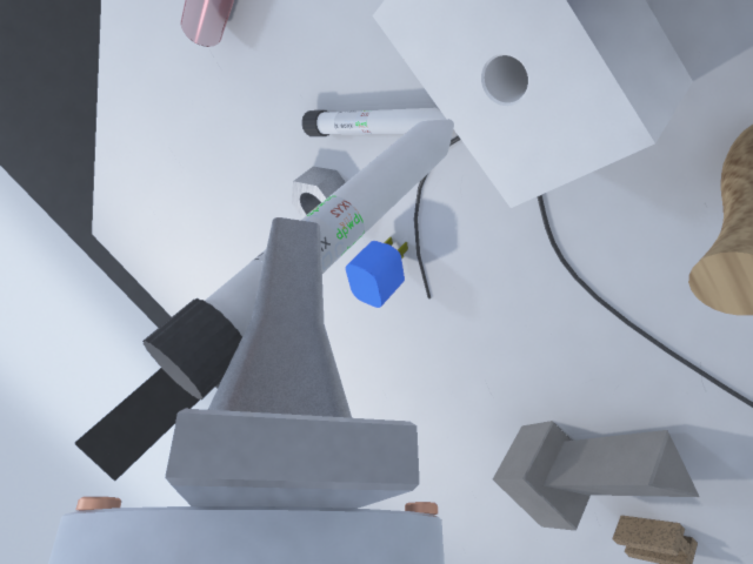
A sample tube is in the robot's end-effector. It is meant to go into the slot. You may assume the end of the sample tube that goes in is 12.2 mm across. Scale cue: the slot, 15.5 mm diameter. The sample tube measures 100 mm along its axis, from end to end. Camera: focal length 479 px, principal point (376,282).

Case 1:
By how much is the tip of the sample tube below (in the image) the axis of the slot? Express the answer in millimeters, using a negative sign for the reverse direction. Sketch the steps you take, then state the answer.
Leading end at (449,123), slot at (504,80)
Gap along the axis ≈ 34.0 mm
Pushed straight in, it lands at (502,77)
Its miss has a component of 3.8 px up in the image
Scale that way ≈ 3.07 px/mm
Offset = 3.8 / 3.07 = 1.2 mm
So: -1.2

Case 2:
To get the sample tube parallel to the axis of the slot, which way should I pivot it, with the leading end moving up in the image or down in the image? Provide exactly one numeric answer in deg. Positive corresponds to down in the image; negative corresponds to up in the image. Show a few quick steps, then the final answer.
Leading end at (449,123)
50 mm back along its center line: (343,218)
If it were straight, that would be at (343,217)
The difference has a component of 1.0 px down in the image
At about 4.25 px/mm, that's 1.0 / 4.25 = 0.2 mm
Its back end leans asin(0.2 / 50) = 0° that way
So: 0

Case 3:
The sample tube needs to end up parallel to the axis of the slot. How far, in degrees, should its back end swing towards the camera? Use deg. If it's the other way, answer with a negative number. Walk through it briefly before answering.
If it were straight, the sample tube would be seen about 40° from end-on
It's seen about 40° from end-on
Its back end leans 40 - 40 = 0°
So: 0

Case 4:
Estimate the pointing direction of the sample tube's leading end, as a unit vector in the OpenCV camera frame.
[0.59, -0.62, 0.52]

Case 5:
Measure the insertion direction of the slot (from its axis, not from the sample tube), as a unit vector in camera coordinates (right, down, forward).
[0.59, -0.62, 0.52]

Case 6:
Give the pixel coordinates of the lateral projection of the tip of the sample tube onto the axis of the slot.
(452,127)

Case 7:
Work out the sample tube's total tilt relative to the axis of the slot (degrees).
0°
